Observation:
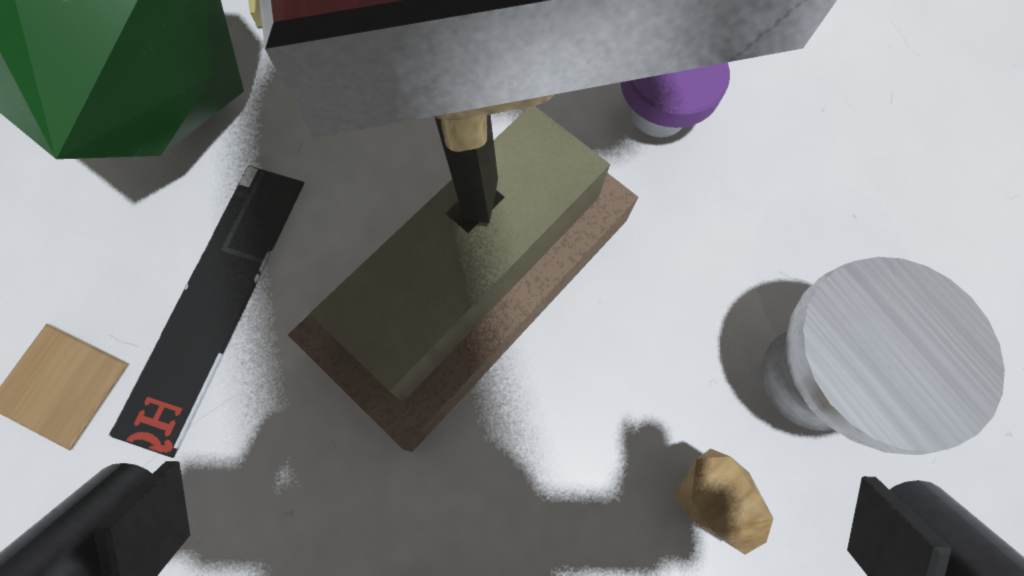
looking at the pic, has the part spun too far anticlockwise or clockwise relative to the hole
anticlockwise
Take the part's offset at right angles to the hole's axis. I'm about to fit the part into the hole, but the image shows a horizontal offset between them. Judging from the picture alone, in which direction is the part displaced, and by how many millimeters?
Right, 1.7 mm.
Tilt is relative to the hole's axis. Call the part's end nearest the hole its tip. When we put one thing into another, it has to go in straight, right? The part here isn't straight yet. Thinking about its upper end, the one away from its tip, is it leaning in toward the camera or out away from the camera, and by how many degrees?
In toward the camera, 2.6 degrees.
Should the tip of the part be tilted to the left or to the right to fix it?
The tip should be tilted to the left.
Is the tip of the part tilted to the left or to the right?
The tip is tilted to the right.
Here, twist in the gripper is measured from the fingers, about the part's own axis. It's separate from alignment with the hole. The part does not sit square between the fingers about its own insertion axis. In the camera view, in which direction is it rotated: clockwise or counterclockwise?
Clockwise
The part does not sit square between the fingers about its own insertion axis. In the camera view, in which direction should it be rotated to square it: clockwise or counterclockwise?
Counterclockwise
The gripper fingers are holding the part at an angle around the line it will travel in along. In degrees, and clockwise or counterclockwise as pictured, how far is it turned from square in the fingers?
22.6 degrees, clockwise
